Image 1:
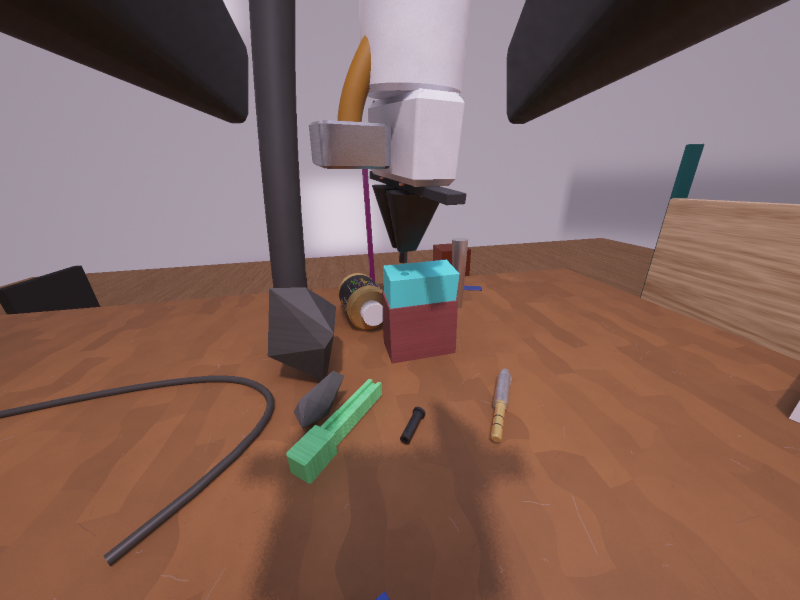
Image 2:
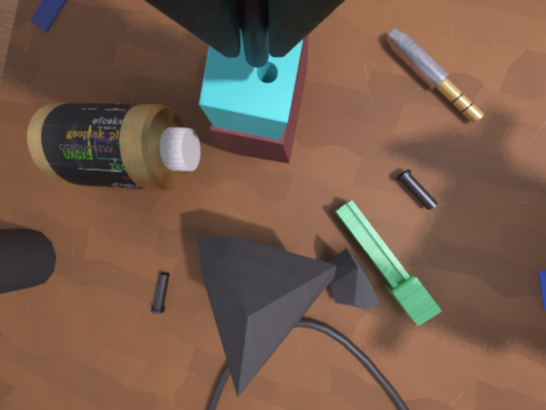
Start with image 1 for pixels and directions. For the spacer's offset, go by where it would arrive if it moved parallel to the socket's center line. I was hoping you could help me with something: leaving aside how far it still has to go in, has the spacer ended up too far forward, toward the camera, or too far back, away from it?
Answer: back
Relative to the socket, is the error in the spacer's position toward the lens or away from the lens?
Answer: Away from the lens
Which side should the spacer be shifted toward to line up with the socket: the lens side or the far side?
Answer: the lens side
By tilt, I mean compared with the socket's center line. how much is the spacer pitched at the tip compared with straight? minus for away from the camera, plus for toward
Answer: +4°
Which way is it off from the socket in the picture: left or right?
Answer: Left
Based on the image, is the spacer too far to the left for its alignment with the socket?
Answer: Yes
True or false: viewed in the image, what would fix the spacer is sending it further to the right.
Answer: True
